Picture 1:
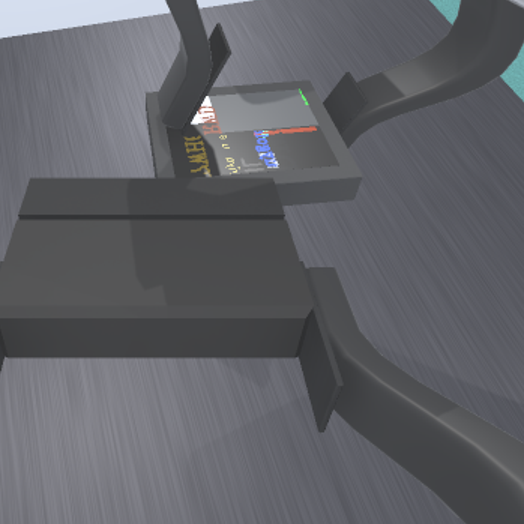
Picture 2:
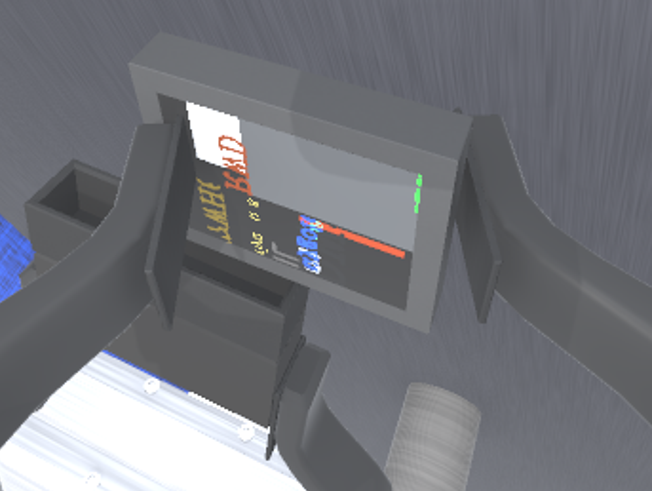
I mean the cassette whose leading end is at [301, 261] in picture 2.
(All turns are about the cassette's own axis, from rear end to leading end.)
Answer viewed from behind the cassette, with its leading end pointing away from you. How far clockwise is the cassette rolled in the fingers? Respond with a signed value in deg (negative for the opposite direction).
25
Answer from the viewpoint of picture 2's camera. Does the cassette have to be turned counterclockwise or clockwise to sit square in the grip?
counterclockwise
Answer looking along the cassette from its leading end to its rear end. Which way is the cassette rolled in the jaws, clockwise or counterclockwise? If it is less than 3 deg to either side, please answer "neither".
counterclockwise
